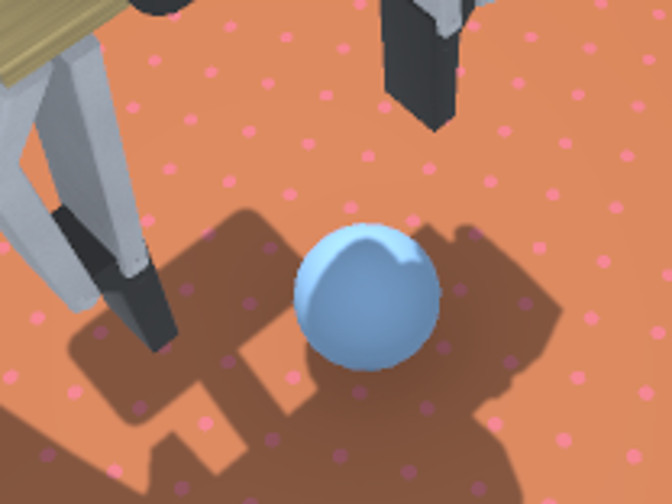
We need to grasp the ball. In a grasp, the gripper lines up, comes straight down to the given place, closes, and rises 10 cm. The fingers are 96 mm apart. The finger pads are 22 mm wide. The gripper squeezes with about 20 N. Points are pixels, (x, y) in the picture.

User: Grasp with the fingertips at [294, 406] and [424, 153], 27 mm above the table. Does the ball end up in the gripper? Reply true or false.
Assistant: true
